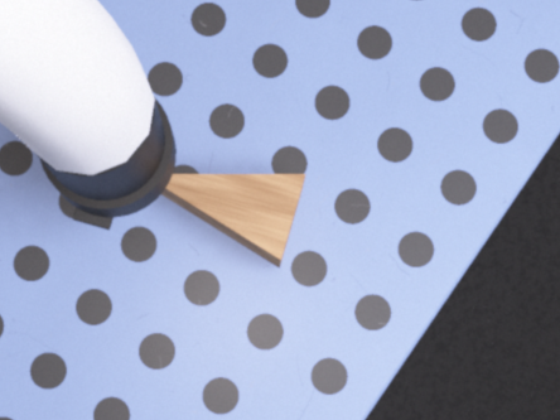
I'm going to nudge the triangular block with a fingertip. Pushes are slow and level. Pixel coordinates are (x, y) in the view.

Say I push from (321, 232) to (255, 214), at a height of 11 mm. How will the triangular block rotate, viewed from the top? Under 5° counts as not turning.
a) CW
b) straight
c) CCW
b
